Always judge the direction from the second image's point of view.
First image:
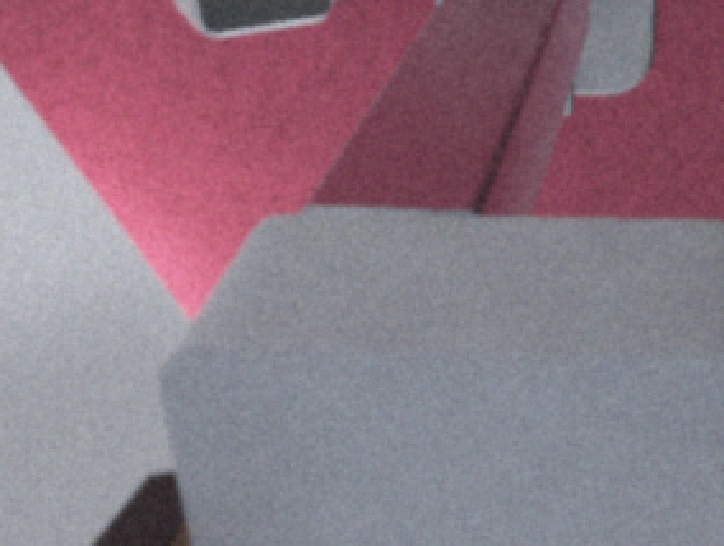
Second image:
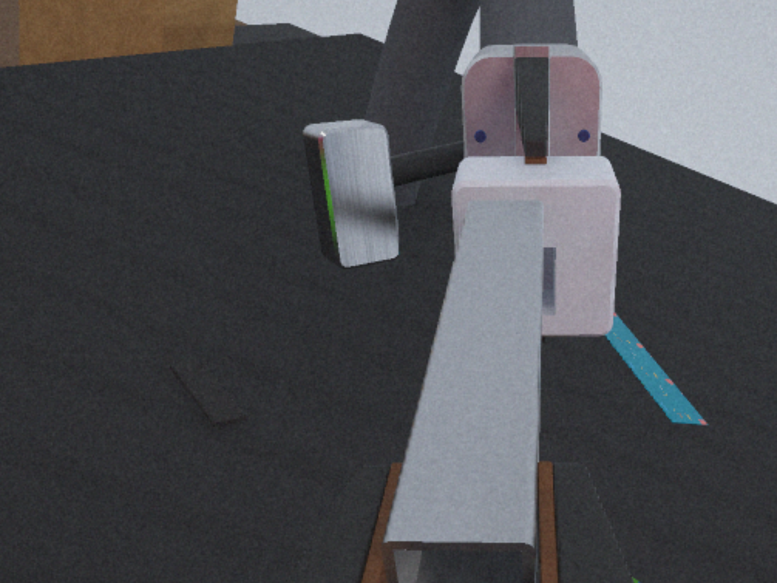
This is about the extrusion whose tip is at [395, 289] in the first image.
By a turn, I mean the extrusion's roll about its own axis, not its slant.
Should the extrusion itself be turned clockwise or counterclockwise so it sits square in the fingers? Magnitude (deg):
0.0 deg
